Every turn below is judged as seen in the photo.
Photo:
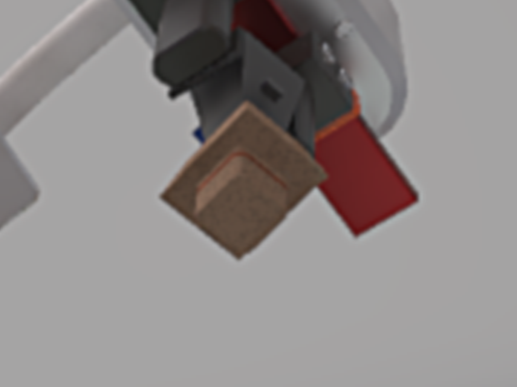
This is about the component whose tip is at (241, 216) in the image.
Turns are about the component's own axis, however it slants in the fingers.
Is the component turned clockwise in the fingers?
No

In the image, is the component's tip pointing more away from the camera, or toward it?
Toward

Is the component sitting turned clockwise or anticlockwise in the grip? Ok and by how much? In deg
Anticlockwise, 13°
